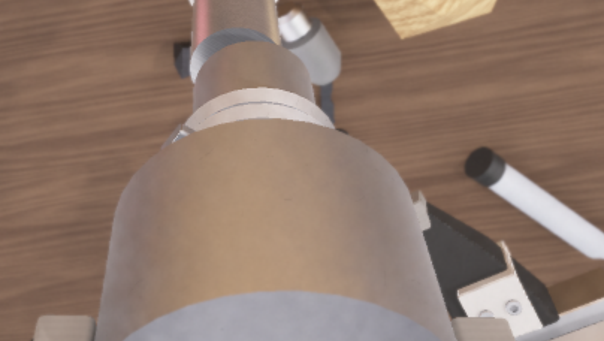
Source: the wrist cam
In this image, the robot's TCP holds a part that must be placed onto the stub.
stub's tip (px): (237, 68)
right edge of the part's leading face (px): (311, 87)
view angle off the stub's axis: 33 deg
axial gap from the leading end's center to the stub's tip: 9 mm
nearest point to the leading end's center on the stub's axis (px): (238, 87)
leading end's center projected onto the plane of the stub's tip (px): (251, 71)
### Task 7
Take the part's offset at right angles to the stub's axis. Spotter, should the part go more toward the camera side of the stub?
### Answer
Yes
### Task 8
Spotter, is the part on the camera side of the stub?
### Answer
No
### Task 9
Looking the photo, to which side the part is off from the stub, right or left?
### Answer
Right
